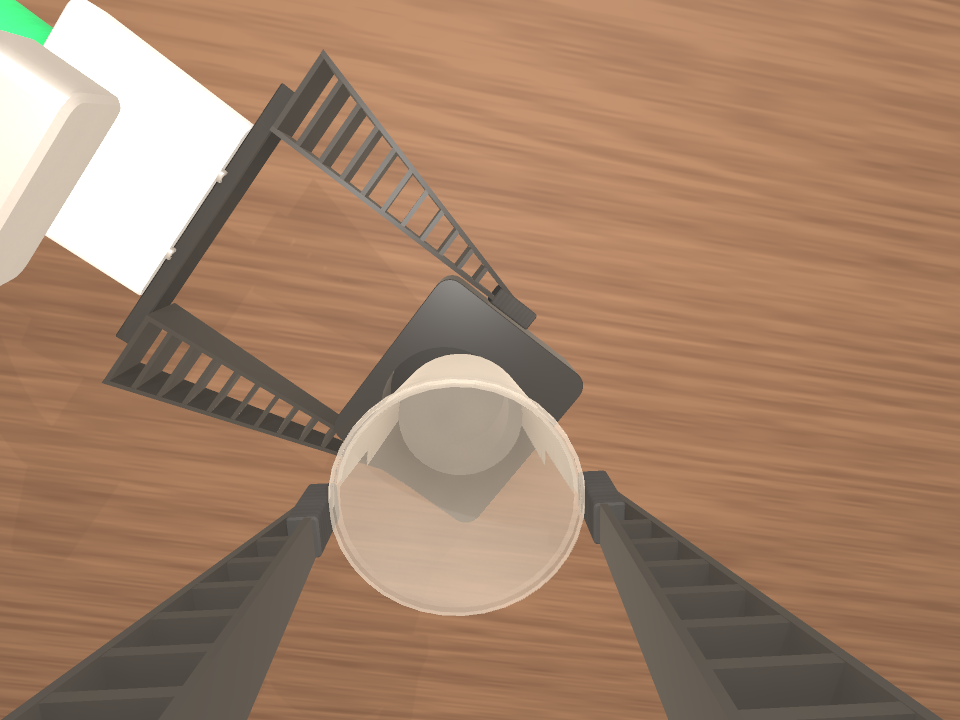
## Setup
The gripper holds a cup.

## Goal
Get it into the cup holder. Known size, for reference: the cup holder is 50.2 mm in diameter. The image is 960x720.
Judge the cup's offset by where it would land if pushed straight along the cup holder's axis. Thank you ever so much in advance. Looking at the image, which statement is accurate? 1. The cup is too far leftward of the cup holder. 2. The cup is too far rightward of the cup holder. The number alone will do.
2
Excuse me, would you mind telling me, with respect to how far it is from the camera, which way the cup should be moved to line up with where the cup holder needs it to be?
Farther from the camera
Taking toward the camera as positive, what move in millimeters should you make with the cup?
-1 mm
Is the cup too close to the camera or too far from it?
Too close
